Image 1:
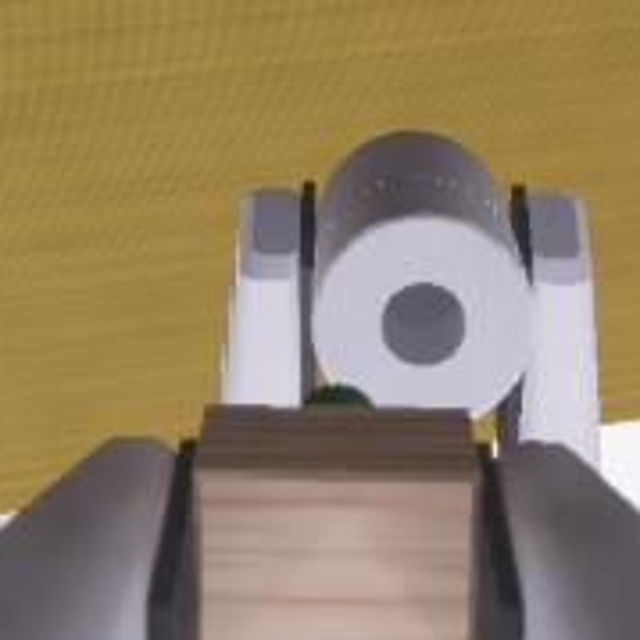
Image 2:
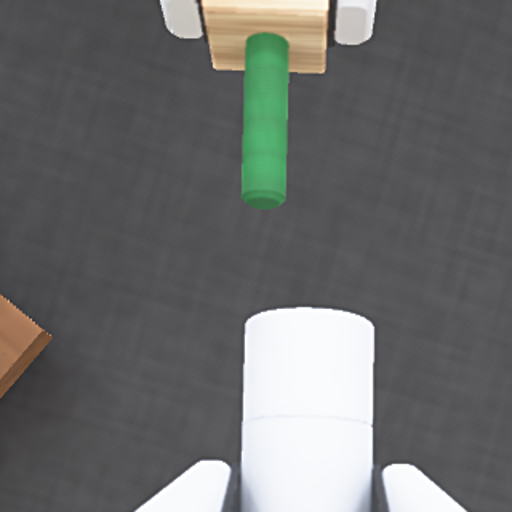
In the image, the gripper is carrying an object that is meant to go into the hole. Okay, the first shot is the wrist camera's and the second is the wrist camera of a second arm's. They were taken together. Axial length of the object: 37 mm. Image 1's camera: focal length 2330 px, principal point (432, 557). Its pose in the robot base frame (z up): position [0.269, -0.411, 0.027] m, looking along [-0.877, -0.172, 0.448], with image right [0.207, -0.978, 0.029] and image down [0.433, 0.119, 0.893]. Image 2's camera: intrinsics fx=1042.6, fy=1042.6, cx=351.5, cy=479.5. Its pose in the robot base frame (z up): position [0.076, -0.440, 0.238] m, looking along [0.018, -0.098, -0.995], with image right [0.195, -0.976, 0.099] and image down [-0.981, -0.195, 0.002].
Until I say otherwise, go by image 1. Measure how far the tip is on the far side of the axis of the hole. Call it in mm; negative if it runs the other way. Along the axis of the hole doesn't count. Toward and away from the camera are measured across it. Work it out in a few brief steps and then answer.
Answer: Image 1: tip at (337, 420), hole at (423, 325)
Image 2: tip at (263, 203), hole at (309, 324)
Let g be the gap along the axis, d the offset away from image 1's camera, and s the offset to the right in image 1
s ≈ -6.9 mm
In image 1 it looks 6.1 mm out along the axis: 0.26 g + 0.96 d + 0.07 s = 6.1
In image 2 it looks 16.4 mm out along the axis: 0.97 g + 0.25 d - 0.02 s = 16.4
Solving: g = 16.1 mm, d = 2.5 mm
=> 2.5

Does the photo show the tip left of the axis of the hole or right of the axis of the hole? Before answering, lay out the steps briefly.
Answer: Tip at (337, 420), hole at (423, 325)
Gap along the axis ≈ 16.1 mm
Pushed straight in, it lands at (338, 360)
Its miss has a component of 87.2 px left
Scale that way ≈ 12.58 px/mm
Offset = 87.2 / 12.58 = 6.9 mm
=> Left
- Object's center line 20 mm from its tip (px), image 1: (336, 511)
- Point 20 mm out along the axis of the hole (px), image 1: (432, 397)
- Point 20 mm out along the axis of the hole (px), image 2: (312, 186)
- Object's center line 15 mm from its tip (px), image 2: (265, 99)
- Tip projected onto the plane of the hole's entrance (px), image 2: (260, 317)
